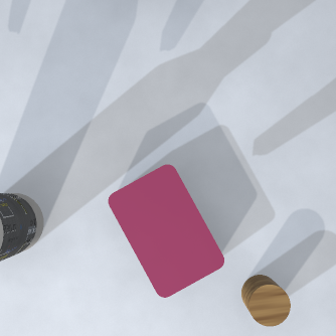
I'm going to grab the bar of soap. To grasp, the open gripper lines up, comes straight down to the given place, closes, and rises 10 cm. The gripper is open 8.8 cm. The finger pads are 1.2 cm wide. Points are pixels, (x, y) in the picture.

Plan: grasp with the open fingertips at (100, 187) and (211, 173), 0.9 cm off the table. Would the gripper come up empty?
Yes
